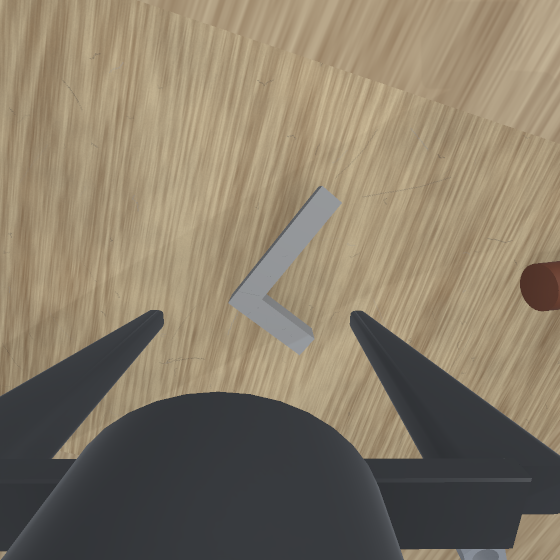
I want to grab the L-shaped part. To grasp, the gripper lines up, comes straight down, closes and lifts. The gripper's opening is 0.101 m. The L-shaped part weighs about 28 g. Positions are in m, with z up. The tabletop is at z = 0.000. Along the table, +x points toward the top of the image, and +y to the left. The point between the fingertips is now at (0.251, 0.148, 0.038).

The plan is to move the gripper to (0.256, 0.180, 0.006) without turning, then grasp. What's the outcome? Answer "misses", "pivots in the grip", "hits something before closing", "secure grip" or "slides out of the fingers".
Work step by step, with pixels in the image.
Open fingertips: (130, 291) and (289, 292)
Their height above the table: 0.006 m
Way in: clear.
The fingers overlap it by 0.011 m from their tips.
Width at the pads: 0.024 m
Once gripped, the pads press on it about 20° from head-on.
Weight: about 28 g
Center of mass: (282, 276), 0.022 m horizontally from the middle of where it's gripped
The pads can hold that.
Answer: secure grip
